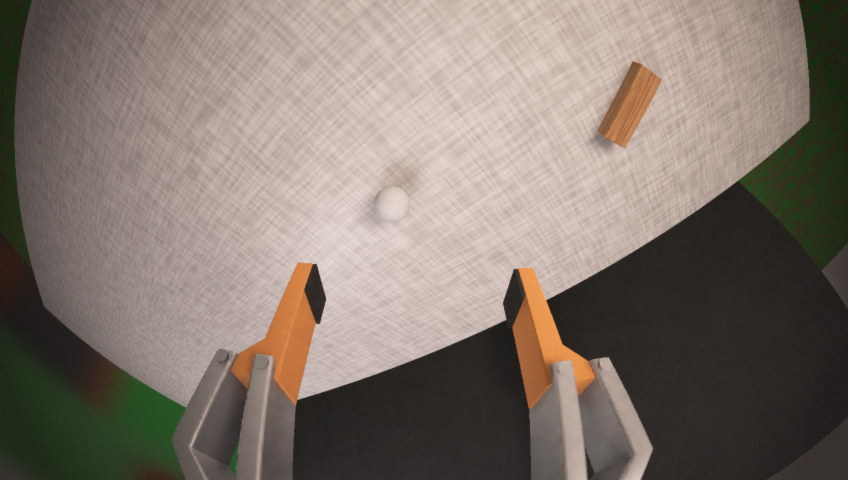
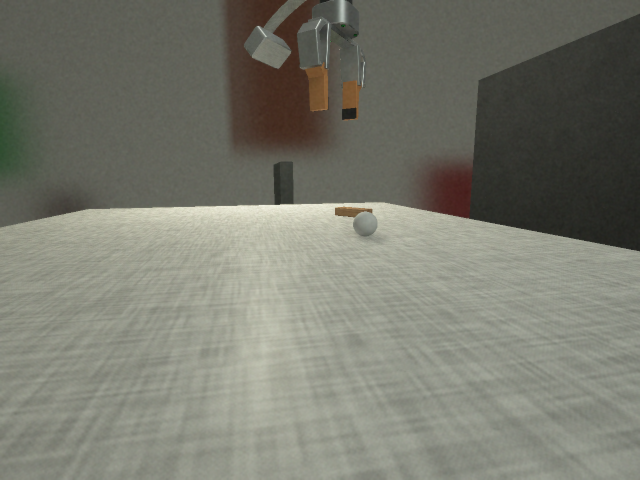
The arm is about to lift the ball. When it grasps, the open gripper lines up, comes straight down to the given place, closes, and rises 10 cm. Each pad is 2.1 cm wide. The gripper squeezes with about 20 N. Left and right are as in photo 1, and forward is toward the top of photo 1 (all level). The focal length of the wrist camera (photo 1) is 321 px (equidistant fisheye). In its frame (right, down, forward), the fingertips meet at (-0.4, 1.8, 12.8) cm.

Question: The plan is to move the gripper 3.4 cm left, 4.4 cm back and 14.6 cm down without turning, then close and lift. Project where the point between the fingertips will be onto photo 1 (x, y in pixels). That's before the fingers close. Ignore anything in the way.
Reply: (379, 190)

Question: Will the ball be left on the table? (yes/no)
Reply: no
